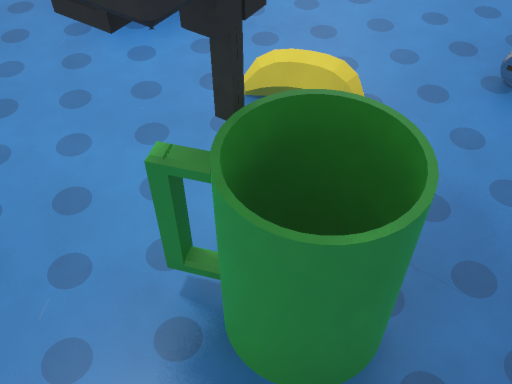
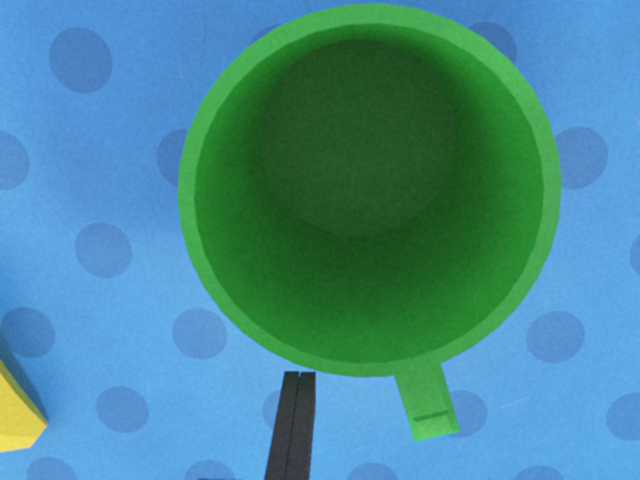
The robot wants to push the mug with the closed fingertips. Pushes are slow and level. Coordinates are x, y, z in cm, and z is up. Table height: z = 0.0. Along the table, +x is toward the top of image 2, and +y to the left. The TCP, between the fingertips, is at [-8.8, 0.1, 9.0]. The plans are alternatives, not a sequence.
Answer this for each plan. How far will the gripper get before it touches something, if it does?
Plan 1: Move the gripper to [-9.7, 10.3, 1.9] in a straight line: All the way
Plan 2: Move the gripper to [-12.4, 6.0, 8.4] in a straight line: All the way
